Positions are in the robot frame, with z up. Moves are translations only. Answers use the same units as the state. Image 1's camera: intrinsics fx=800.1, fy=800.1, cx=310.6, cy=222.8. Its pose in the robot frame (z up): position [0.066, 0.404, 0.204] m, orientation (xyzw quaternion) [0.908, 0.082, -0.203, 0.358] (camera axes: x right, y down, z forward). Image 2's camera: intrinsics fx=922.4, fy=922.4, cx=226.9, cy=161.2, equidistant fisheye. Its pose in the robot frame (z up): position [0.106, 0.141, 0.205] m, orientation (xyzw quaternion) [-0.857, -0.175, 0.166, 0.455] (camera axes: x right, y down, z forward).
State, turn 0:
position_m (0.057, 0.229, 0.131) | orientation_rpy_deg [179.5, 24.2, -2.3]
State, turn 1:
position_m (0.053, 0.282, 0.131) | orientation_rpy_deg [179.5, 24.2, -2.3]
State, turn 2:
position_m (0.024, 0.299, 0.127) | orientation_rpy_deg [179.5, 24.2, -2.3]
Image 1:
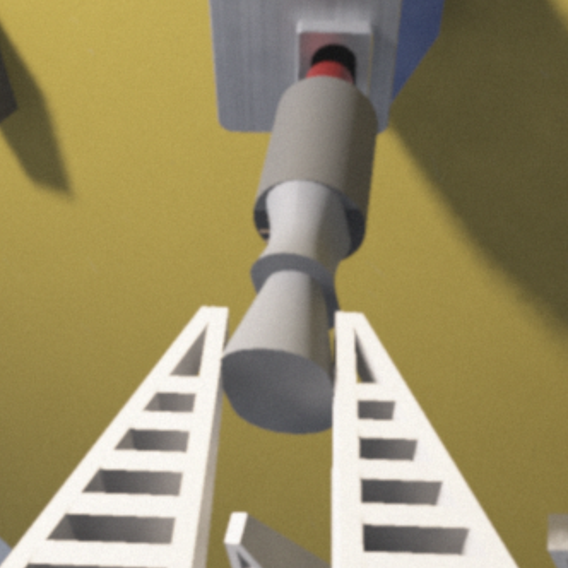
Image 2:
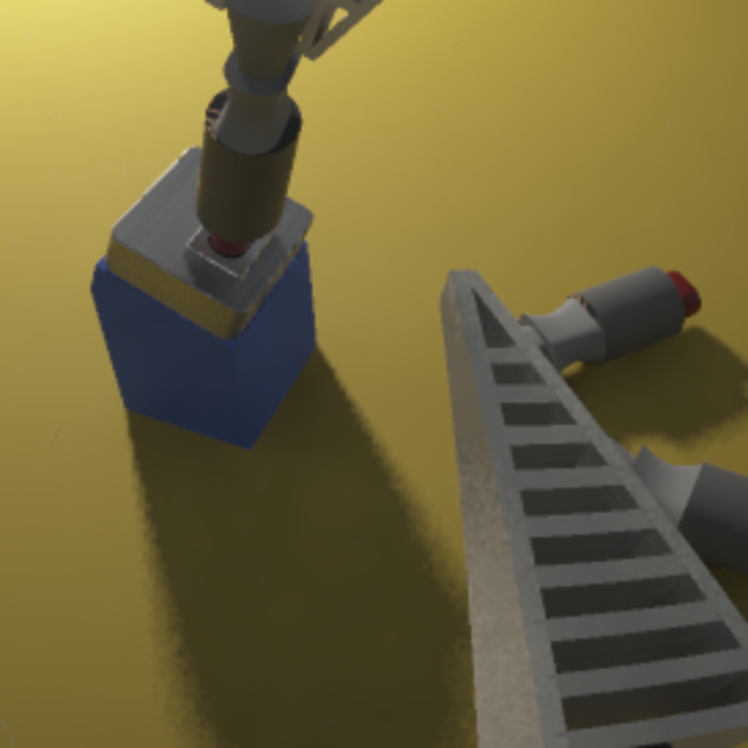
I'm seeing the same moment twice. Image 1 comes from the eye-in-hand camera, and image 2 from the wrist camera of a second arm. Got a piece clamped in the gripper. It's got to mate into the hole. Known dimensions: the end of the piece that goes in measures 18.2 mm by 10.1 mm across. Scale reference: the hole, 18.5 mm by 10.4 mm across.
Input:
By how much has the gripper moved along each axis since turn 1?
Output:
(-0.029, 0.017, -0.004)
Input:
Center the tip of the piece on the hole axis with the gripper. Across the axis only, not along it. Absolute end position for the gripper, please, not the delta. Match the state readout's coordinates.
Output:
(0.024, 0.301, 0.127)
